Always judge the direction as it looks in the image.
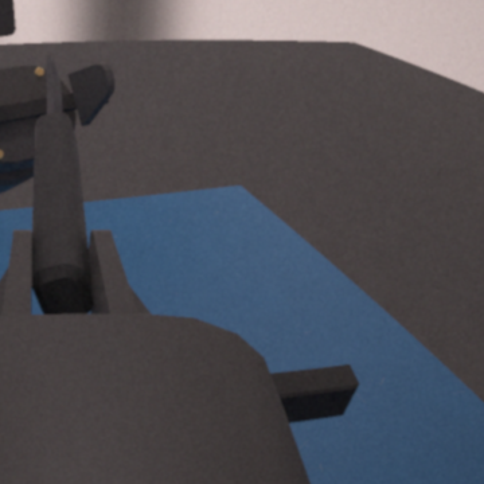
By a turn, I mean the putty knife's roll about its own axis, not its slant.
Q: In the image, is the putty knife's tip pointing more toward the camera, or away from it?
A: Away
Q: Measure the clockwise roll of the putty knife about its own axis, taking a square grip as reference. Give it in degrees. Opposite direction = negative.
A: -17.6
